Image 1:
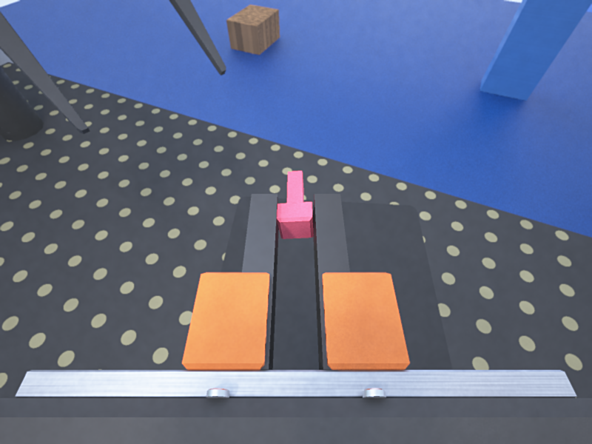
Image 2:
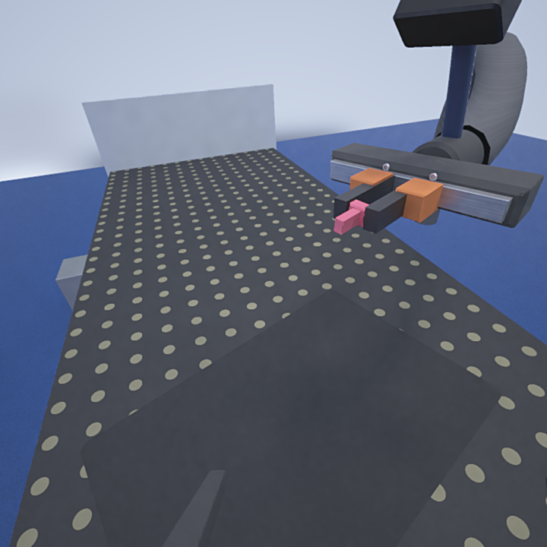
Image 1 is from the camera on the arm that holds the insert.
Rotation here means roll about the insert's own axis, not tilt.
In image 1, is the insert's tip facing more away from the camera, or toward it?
away
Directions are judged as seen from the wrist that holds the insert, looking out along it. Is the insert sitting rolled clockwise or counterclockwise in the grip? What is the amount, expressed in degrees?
5.0° counterclockwise
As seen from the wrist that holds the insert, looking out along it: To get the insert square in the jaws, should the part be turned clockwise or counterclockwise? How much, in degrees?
5.0° clockwise
